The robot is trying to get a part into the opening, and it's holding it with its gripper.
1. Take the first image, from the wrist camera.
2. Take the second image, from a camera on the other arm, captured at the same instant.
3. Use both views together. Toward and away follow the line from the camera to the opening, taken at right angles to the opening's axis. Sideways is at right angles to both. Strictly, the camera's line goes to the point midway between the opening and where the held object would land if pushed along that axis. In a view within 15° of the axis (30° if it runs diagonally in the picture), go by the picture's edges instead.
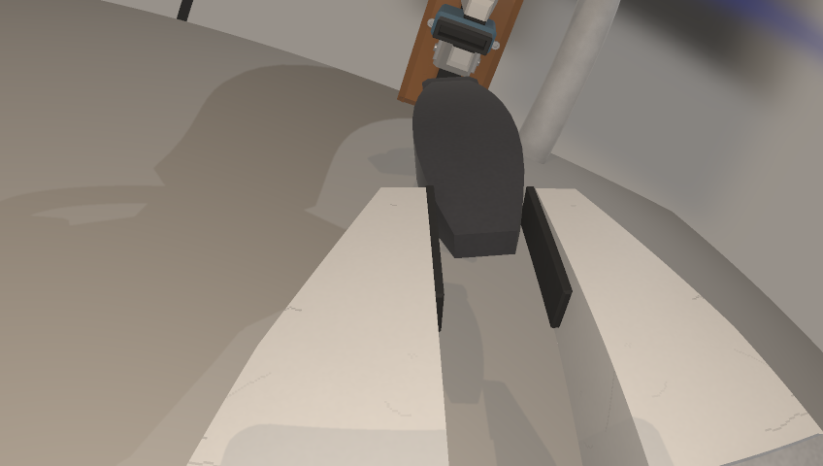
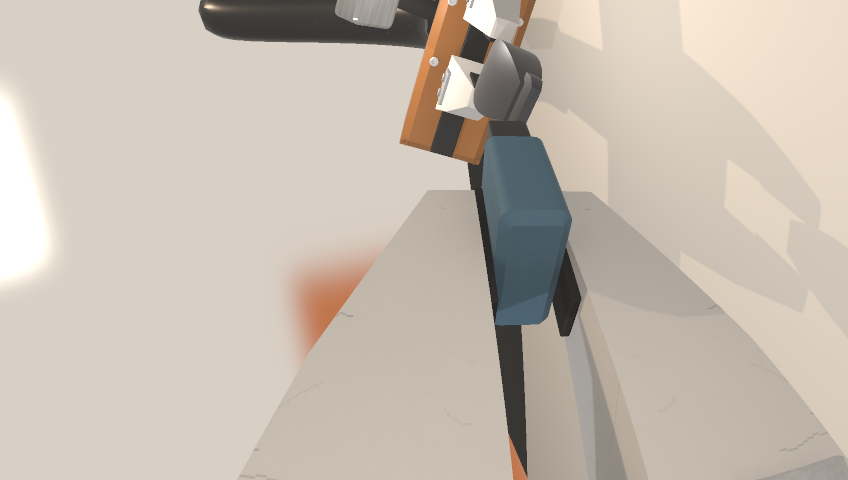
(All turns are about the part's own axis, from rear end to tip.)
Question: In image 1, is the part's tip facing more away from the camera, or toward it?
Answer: Away
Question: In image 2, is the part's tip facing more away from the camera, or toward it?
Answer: Toward
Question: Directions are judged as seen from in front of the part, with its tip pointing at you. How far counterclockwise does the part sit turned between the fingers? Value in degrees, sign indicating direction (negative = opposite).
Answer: -5
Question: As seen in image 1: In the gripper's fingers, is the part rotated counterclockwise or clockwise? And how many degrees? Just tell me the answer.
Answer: 5° counterclockwise
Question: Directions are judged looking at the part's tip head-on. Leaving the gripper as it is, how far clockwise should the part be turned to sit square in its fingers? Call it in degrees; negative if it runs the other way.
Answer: -5
